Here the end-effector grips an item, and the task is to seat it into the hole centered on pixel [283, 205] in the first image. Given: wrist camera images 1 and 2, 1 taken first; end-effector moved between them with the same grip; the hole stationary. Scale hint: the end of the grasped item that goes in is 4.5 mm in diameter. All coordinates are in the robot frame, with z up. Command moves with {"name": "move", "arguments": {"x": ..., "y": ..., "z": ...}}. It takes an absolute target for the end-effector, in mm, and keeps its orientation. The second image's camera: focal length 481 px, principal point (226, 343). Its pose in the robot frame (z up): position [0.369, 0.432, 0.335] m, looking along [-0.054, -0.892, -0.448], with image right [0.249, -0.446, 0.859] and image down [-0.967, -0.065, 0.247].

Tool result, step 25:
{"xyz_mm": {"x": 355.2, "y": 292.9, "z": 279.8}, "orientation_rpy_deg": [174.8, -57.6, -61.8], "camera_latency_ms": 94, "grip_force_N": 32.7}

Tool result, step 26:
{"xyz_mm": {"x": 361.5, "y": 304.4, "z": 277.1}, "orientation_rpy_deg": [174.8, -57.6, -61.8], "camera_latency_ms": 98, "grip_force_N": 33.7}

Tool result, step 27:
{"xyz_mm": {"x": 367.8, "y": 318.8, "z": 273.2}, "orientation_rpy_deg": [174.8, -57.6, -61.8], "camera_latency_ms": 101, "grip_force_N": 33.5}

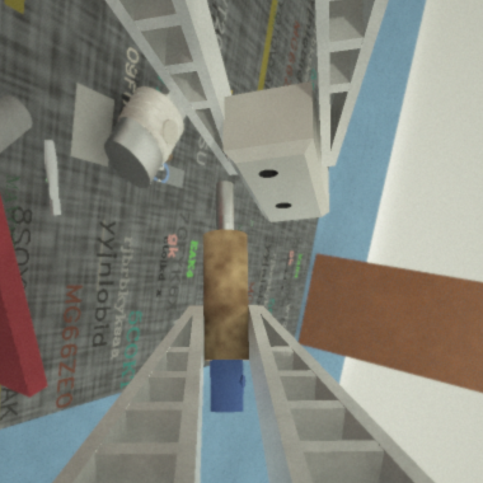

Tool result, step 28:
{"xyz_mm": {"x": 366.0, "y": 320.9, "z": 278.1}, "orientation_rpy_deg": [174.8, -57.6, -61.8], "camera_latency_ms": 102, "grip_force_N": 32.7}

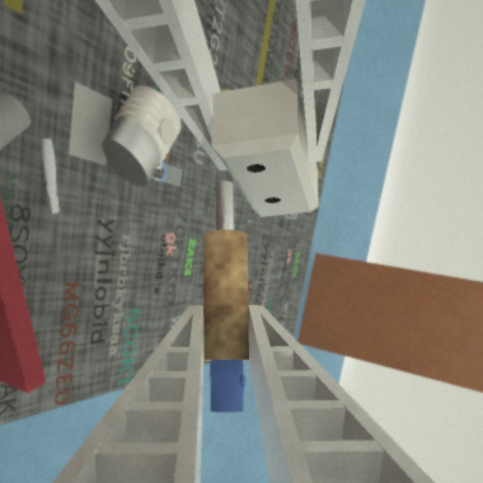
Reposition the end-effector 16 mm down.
{"name": "move", "arguments": {"x": 366.0, "y": 320.9, "z": 262.1}}
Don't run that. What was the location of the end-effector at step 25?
{"x": 355.2, "y": 292.9, "z": 279.8}
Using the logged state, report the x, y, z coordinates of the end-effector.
{"x": 366.0, "y": 320.9, "z": 278.1}
